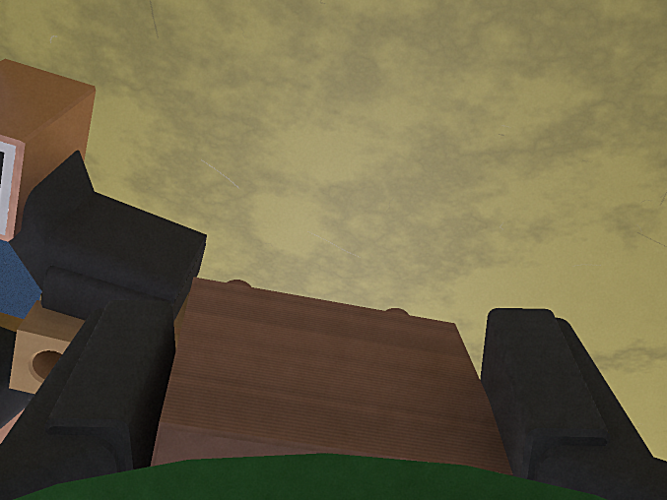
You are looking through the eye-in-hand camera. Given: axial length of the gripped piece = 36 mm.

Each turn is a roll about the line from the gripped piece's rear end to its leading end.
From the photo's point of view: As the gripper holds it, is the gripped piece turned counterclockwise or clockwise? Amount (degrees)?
Clockwise, 12 degrees
